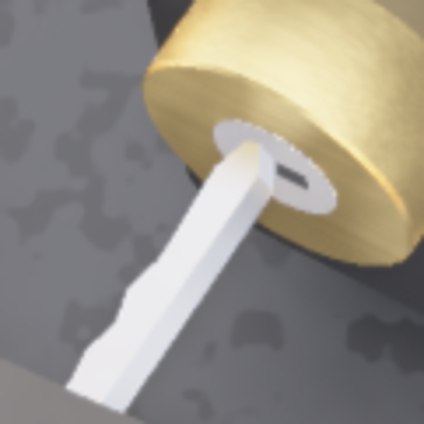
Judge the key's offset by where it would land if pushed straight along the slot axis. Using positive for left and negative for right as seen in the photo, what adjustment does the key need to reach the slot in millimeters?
-1.8 mm

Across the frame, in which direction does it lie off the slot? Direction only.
left

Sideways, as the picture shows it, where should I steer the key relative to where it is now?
Further right

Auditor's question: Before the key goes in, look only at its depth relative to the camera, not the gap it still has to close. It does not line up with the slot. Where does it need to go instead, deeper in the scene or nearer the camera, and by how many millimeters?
Deeper in the scene, 4.2 mm

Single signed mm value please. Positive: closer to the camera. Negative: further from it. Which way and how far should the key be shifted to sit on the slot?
-4.2

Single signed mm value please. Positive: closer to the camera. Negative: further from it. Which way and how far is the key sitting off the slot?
4.2

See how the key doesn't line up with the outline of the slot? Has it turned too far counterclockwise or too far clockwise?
counterclockwise
